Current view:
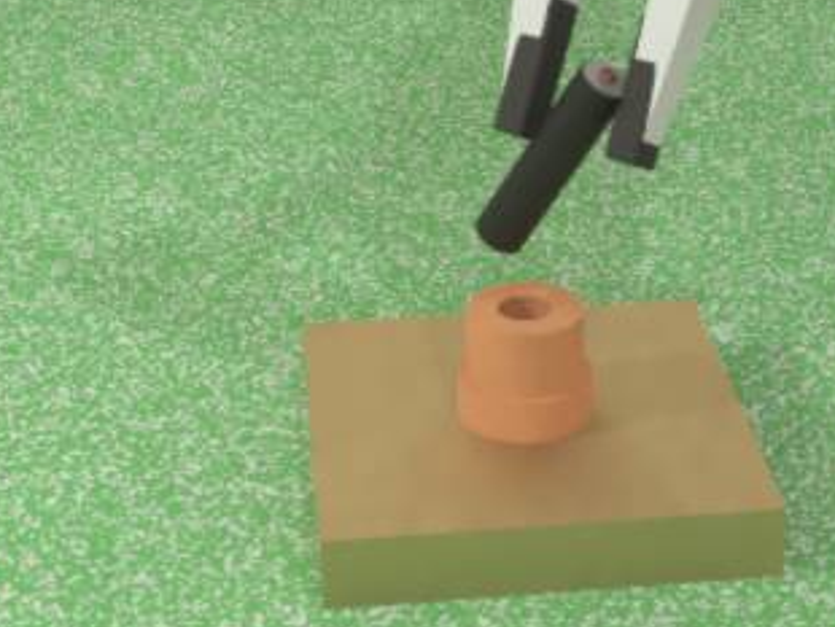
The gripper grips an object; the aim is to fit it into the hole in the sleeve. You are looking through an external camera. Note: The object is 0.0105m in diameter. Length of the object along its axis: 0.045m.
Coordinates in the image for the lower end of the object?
(498, 235)

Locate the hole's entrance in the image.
(524, 307)

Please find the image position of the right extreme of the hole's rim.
(552, 307)

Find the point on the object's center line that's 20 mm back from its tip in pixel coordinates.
(545, 166)

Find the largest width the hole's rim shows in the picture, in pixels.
56

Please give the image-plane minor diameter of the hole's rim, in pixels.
25

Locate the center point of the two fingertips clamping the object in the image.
(572, 149)

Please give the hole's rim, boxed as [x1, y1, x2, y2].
[496, 295, 552, 320]

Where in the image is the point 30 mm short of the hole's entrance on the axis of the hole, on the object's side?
(524, 168)

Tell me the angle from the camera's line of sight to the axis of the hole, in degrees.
63

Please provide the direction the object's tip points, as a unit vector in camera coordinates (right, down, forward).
[-0.44, 0.66, 0.61]

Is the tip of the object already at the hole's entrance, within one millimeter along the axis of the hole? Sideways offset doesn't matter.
no

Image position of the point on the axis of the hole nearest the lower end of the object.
(524, 235)

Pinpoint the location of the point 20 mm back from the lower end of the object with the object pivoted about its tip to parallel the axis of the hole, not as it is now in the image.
(497, 140)

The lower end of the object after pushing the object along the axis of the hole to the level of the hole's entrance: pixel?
(499, 307)

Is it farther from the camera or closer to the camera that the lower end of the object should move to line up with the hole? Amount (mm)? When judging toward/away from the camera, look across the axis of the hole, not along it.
0.4 mm closer

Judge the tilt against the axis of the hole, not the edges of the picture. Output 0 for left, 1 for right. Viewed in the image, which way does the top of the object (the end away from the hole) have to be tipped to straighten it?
0

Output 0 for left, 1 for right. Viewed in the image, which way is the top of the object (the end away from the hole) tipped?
1

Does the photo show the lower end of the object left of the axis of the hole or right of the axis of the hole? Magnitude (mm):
5.1 mm left

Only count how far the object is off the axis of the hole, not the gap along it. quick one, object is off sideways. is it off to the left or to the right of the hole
to the left

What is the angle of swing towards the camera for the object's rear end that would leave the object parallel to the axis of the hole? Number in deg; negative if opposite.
-18
